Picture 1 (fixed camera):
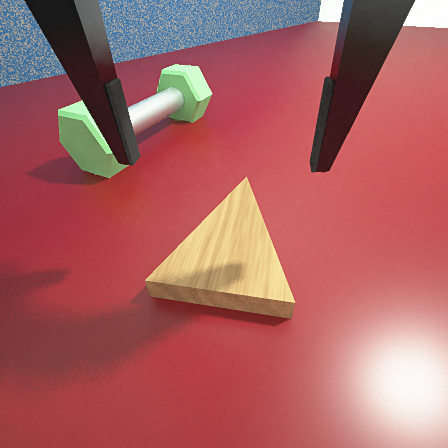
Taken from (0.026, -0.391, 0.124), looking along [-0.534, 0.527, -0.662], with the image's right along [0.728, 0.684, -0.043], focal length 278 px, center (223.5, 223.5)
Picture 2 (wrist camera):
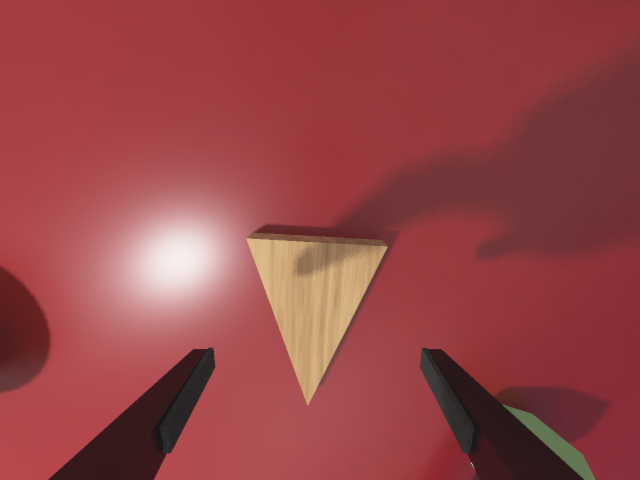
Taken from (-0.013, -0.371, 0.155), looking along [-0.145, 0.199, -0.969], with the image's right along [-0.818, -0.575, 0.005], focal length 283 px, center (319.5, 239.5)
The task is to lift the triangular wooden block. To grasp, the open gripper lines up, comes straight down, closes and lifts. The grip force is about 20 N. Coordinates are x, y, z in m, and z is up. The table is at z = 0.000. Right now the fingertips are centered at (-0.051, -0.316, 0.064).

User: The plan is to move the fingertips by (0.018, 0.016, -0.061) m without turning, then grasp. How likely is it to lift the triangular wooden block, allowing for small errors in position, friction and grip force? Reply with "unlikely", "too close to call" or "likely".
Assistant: unlikely
